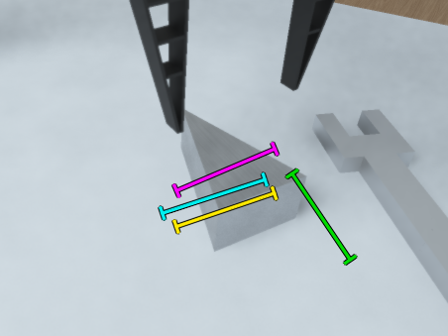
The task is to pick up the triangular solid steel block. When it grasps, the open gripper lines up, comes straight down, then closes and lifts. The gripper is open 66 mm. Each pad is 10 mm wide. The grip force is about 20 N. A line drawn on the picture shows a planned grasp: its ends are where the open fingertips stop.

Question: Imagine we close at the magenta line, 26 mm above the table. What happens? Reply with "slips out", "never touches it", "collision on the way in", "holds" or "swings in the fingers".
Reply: holds
